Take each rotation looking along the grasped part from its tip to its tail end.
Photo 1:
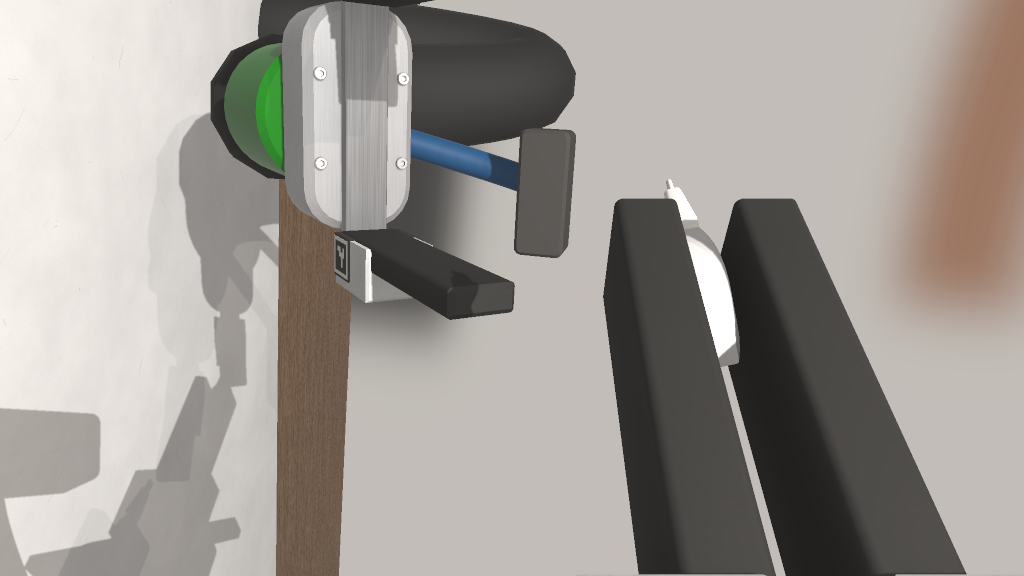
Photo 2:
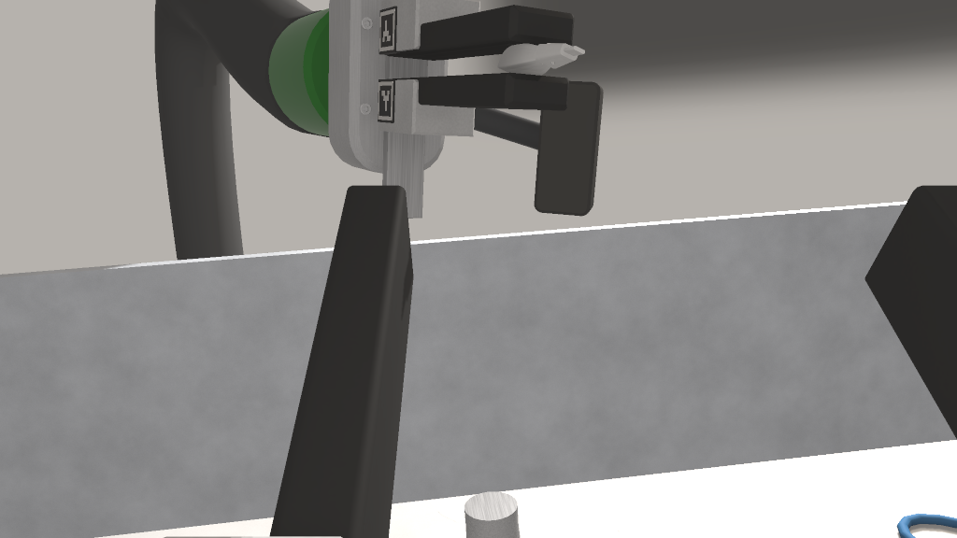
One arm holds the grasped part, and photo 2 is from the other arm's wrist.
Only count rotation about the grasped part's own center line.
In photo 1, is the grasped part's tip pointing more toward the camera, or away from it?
Away
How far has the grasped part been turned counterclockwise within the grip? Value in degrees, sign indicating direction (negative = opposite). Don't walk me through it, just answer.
-18
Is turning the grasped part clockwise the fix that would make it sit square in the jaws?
No
